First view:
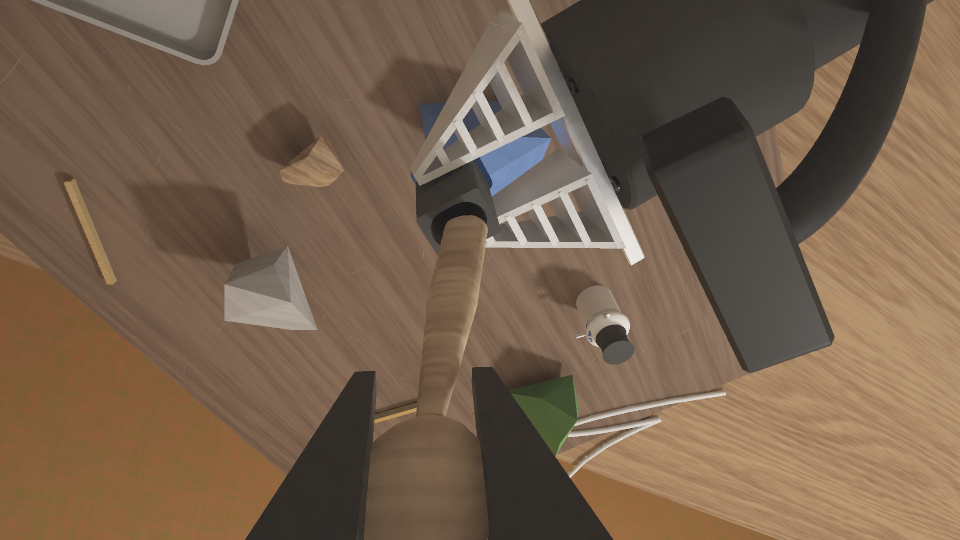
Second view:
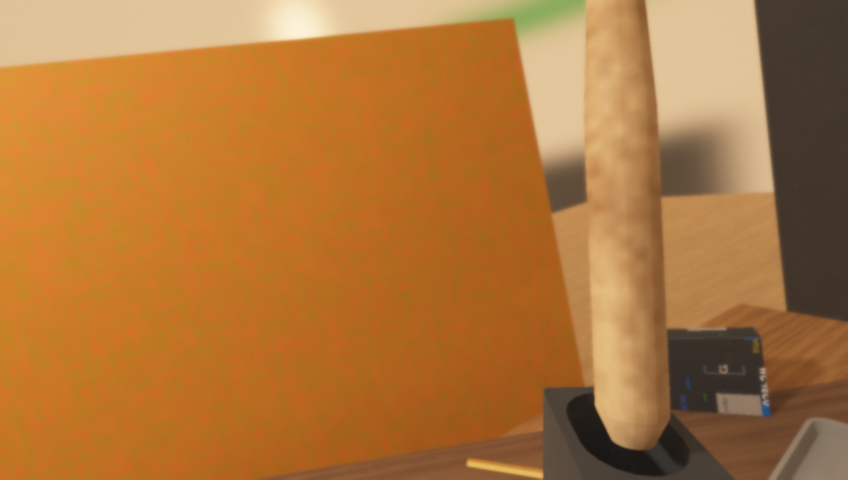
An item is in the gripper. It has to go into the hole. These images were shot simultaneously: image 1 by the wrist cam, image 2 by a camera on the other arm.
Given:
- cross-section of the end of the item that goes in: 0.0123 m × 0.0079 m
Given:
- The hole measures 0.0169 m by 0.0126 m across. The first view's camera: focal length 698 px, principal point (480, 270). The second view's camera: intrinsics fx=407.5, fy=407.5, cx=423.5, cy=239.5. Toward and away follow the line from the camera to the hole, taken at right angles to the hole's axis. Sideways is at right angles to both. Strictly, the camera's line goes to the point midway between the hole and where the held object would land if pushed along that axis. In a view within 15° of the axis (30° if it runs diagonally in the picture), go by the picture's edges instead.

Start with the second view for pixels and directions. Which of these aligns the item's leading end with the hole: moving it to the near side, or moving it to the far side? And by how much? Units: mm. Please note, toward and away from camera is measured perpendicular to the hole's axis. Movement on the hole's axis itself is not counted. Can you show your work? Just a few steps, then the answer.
The second view: leading end at (631, 435), hole at (622, 427)
The first view: leading end at (467, 222), hole at (458, 225)
Let g be the gap along the axis, d the offset away from the second view's camera, and s the offset to the right in the second view
s ≈ 1.0 mm
In the second view it looks -0.6 mm out along the axis: 0.84 g + 0.54 d - 0.01 s = -0.6
In the first view it looks 2.5 mm across the axis (right is positive): -1.0 d + 0.09 s = 2.5
Solving: g = 0.8 mm, d = -2.4 mm
Answer: far side, 2.4 mm
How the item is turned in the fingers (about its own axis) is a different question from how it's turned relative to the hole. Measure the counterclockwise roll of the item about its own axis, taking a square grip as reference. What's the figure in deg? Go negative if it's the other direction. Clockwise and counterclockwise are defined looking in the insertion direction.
8
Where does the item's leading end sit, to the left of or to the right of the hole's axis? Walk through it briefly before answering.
Leading end at (631, 435), hole at (622, 427)
Gap along the axis ≈ 0.8 mm
Pushed straight in, it lands at (631, 441)
Its miss has a component of 9.5 px right
Scale that way ≈ 9.06 px/mm
Offset = 9.5 / 9.06 = 1.0 mm
Answer: right
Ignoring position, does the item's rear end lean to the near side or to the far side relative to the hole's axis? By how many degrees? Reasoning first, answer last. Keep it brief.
If it were straight, the item would be seen about 57° from end-on
It's seen about 67° from end-on
Its rear end leans 67 - 57 = 10° to the far side, so its leading end points to the near side
Answer: far side, 10°
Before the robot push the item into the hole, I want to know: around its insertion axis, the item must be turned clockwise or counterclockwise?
Counterclockwise
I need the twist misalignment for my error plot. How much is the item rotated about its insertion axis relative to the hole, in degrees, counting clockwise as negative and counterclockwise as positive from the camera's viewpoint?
-20°
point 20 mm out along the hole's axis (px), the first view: (463, 256)
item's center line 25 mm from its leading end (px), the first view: (458, 269)
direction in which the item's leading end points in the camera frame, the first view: [0.08, -0.54, 0.84]
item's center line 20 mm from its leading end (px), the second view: (624, 272)
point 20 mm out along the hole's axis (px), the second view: (628, 278)
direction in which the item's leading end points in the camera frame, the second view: [0.03, 1.00, -0.01]
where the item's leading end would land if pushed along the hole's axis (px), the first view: (467, 221)
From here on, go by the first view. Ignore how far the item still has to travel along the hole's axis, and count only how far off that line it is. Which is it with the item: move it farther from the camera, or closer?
Move it farther from the camera, 0.8 mm.
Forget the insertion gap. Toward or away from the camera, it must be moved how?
Away from the camera
